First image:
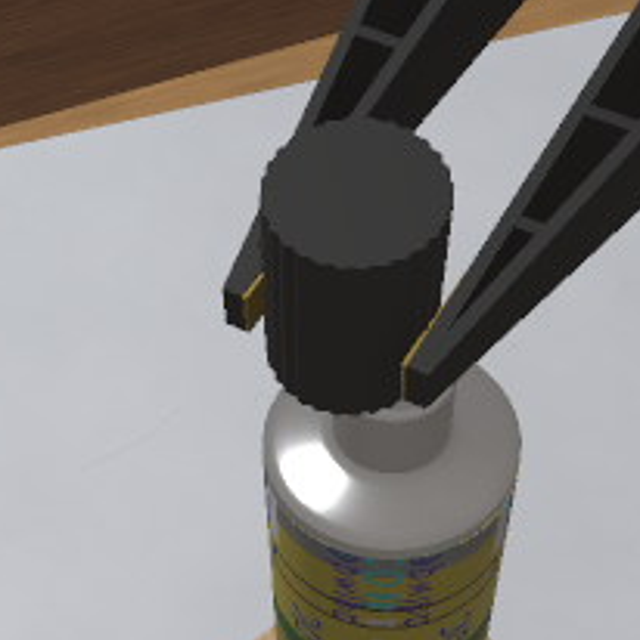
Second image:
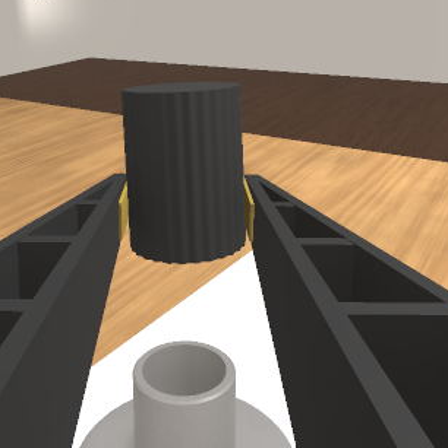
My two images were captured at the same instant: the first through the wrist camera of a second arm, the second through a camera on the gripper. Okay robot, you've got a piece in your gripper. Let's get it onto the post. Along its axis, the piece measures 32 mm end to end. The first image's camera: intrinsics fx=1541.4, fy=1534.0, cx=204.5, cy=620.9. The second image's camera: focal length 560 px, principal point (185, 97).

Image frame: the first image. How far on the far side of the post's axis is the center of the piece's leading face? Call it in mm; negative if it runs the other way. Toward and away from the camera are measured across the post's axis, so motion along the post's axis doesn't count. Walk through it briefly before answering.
The first image: leading end at (349, 345), post at (394, 369)
The second image: leading end at (188, 241), post at (184, 368)
Let g be the gap along the axis, d the offset away from the first image's camera, and s the offset to the right in the first image
s ≈ -6.7 mm
In the first image it looks 3.1 mm out along the axis: 0.6 g + 0.8 d + 0.02 s = 3.1
In the second image it looks 23.3 mm out along the axis: 0.84 g - 0.49 d - 0.25 s = 23.3
Solving: g = 19.5 mm, d = -10.6 mm
Answer: -10.6
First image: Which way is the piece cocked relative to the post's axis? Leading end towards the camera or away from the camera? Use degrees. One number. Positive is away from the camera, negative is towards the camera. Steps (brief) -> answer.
Leading end at (349, 345)
30 mm back along its center line: (356, 200)
If it were straight, that would be at (351, 192)
The difference has a component of 8.1 px towards the camera
At about 6.17 px/mm, that's 8.1 / 6.17 = 1.3 mm
Its rear end leans asin(1.3 / 30) = 2° that way, so its leading end points away from the camera
Answer: 2
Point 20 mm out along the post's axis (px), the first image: (399, 283)
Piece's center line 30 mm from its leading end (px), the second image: (181, 95)
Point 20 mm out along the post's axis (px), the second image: (183, 266)
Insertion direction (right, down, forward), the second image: [0.01, 0.99, 0.13]
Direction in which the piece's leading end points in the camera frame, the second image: [0.05, 0.99, 0.10]
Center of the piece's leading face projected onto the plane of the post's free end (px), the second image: (189, 331)
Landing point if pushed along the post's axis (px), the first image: (348, 426)
